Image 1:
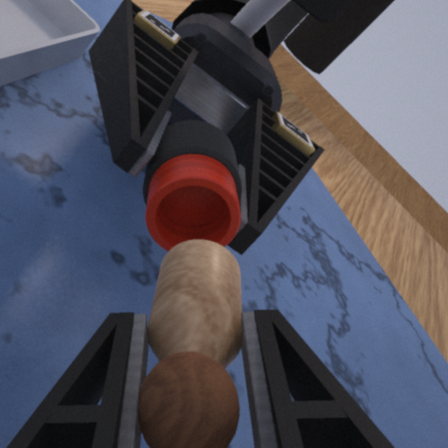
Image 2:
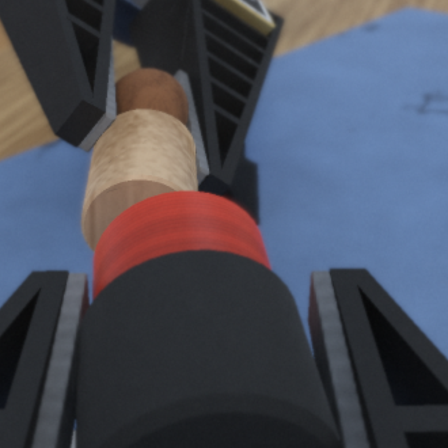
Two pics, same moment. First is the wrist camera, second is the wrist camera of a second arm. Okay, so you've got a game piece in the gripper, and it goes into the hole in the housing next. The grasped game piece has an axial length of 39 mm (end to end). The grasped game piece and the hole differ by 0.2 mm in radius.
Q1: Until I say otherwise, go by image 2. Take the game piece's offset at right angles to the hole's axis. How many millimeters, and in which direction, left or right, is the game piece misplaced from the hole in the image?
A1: 4.6 mm, left
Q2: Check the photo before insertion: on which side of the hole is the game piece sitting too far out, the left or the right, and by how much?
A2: The left, 4.6 mm
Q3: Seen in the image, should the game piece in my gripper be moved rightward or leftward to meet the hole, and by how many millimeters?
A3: Rightward, 4.6 mm
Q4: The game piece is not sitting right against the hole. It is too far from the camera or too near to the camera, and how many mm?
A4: Too far from the camera, by 3.4 mm.
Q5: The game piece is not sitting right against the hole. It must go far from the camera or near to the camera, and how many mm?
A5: Near to the camera, by 3.4 mm.
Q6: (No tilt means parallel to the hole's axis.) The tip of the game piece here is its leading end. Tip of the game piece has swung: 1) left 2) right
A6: 1
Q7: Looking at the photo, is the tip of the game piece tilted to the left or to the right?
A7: To the left.
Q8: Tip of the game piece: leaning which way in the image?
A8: Left
